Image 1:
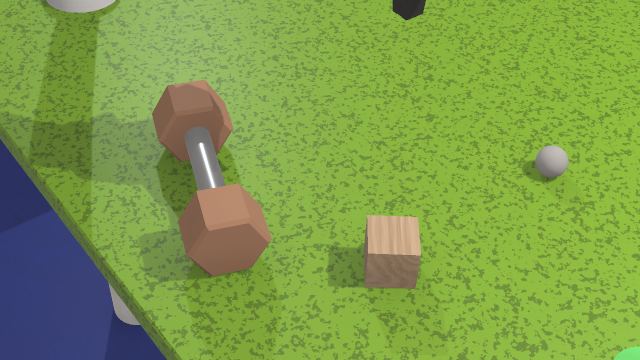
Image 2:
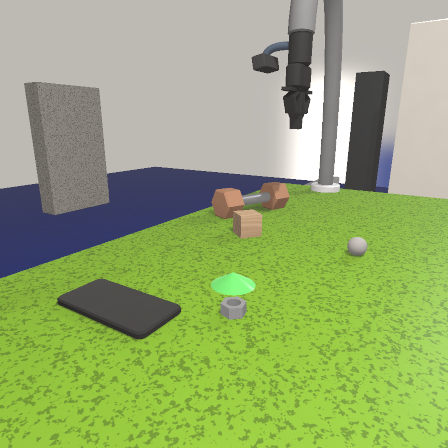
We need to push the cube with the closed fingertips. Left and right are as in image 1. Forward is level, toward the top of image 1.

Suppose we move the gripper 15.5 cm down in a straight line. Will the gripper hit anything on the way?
No
